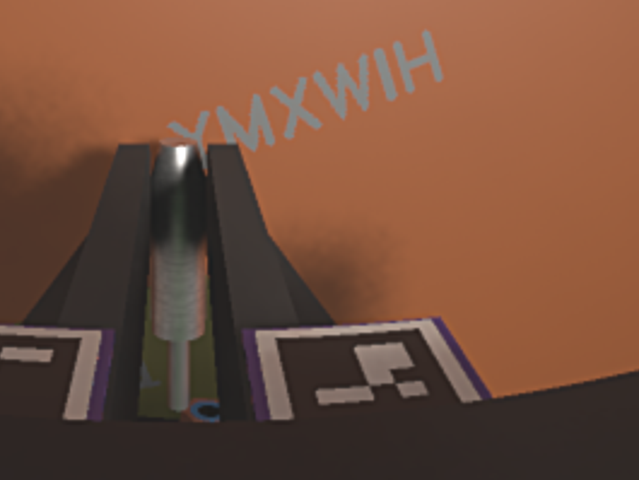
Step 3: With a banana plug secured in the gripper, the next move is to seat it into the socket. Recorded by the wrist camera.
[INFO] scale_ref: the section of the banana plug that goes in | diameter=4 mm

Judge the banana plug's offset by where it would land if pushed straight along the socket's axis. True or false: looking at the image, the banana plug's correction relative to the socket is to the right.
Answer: True

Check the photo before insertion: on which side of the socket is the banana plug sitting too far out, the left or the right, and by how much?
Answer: The left, 5.9 mm

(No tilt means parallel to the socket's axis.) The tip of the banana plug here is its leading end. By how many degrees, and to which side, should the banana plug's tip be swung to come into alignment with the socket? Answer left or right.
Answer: 6 degrees, left

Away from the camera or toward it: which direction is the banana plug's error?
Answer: Toward the camera.

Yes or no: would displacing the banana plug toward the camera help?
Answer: No

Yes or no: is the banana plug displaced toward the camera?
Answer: Yes
